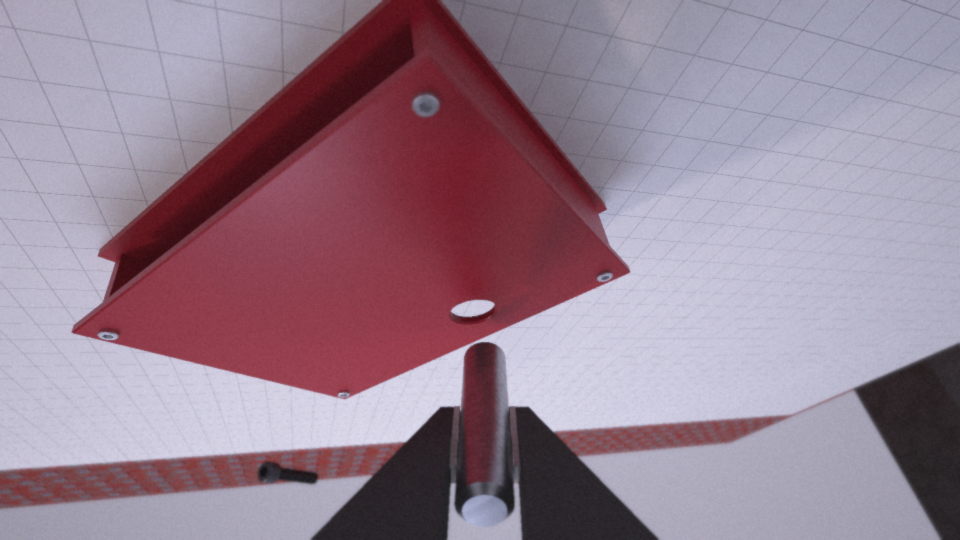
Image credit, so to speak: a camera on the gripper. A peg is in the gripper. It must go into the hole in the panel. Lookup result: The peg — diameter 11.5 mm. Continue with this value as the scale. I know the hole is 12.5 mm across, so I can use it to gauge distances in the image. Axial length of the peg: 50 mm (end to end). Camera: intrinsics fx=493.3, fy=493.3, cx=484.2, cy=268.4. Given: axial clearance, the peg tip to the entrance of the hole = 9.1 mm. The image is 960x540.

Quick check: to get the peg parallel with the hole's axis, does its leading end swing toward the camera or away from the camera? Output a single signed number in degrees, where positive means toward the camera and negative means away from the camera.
33.0
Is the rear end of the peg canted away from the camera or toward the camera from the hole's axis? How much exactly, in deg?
Toward, 33.0 degrees
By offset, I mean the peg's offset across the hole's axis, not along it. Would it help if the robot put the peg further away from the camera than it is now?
No
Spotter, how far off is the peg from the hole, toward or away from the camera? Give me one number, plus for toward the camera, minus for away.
-9.4 mm
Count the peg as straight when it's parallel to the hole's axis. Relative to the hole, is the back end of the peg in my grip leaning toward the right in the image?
No
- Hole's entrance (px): [473, 312]
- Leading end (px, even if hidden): [484, 356]
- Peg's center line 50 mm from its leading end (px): [484, 509]
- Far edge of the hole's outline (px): [475, 323]
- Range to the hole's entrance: 13.5 cm
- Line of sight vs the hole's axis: 61.8 degrees
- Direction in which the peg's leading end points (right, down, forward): [0.00, -0.41, 0.91]
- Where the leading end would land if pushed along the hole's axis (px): [480, 327]
